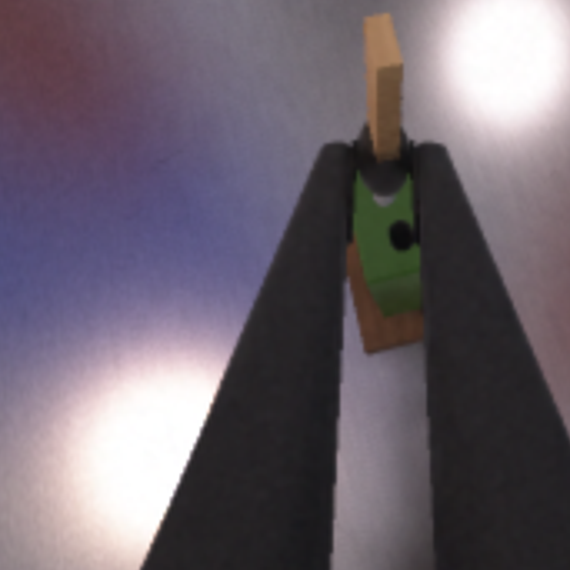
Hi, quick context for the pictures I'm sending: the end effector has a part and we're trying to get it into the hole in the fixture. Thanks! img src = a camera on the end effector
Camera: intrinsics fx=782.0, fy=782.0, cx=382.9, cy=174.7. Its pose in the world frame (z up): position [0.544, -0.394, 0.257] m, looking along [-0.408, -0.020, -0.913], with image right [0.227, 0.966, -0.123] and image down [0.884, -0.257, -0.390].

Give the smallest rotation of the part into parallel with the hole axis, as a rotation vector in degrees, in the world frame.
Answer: [7, 0, 0]
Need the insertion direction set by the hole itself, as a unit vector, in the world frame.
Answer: [0.00, 0.00, -1.00]
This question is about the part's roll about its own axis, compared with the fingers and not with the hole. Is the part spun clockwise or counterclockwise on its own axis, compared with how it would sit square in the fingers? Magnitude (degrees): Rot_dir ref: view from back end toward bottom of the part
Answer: Unclear from this view: probably between 3° counterclockwise and 33° counterclockwise. A closer look or another angle would help.
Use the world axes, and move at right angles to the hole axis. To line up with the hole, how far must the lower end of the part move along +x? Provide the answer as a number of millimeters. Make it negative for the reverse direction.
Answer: 0.9
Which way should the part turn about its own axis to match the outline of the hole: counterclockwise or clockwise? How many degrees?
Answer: Unclear from this view: somewhere between 16° clockwise and 14° counterclockwise. A closer look or another angle would help.
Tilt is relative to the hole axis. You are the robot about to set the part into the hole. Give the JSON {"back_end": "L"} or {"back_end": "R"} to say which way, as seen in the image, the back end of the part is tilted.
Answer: {"back_end": "R"}
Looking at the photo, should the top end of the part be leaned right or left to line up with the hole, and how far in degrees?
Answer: Left, 7°
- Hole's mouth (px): (401,235)
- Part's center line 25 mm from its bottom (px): (383,141)
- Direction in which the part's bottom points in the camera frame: [0.00, 0.42, 0.91]
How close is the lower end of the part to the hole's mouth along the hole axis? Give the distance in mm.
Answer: Hard to tell at this size: roughly 23 to 45 mm. A closer look would help.
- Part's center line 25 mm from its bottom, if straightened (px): (367,144)
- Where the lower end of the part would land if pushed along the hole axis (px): (397,233)
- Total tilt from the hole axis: 7°
